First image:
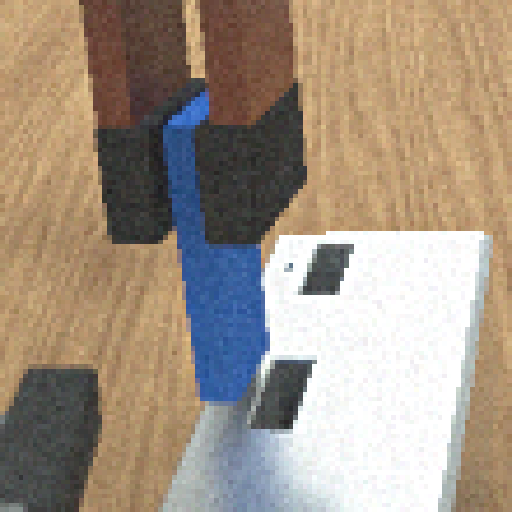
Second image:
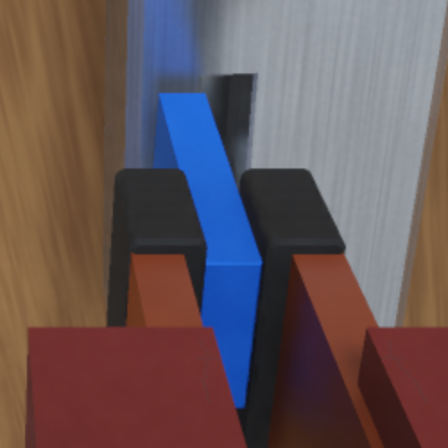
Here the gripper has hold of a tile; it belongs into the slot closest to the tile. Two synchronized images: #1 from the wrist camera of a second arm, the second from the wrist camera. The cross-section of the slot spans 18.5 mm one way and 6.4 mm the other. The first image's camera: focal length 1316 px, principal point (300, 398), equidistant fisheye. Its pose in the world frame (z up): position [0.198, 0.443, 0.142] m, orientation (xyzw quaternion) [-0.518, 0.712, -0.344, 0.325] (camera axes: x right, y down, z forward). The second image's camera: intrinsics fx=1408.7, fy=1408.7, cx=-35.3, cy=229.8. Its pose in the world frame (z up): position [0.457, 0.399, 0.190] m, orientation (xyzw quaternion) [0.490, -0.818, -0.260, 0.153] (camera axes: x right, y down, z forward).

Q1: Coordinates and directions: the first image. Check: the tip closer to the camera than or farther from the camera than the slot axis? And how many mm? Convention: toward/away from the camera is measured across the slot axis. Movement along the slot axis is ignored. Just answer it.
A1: Farther, 1.7 mm
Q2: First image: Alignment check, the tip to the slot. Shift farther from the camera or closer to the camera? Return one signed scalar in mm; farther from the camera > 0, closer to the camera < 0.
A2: -1.7
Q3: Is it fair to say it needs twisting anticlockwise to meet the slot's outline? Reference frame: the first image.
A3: Yes
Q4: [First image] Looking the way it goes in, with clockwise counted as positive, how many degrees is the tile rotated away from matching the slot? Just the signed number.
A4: +3
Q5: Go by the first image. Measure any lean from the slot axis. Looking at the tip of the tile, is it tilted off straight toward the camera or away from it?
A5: Toward
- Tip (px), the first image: (236, 374)
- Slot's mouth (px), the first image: (281, 392)
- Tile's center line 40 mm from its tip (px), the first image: (204, 115)
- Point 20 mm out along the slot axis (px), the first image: (265, 274)
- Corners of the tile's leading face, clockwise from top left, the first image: (235, 347), (270, 348), (237, 404), (199, 402)
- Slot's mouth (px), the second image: (224, 140)
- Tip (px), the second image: (176, 156)
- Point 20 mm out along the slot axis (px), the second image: (248, 229)
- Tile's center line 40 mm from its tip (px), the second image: (223, 331)
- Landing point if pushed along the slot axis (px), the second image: (173, 143)
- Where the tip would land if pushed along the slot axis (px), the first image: (239, 392)
